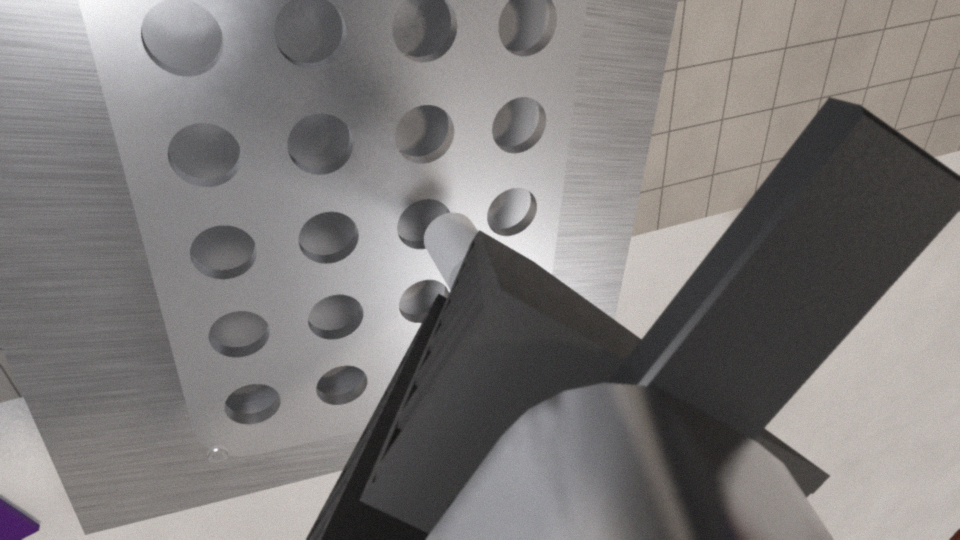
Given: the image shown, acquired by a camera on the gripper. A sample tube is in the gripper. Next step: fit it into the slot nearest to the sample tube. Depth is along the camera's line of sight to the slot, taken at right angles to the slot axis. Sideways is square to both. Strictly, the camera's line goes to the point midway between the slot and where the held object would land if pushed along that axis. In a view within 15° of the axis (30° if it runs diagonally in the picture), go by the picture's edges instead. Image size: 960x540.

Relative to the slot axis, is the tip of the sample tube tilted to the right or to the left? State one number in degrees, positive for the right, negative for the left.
0
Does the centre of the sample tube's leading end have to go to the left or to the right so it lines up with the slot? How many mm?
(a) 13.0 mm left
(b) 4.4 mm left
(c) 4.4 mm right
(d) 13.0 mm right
b
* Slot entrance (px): (424, 224)
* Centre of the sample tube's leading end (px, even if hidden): (448, 234)
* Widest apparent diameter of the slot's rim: 57 px
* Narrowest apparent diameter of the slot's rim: 47 px
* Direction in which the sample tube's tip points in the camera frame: [-0.35, -0.53, 0.77]
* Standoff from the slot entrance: 9.7 mm
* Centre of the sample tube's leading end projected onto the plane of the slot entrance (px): (438, 219)
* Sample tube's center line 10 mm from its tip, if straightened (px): (459, 251)
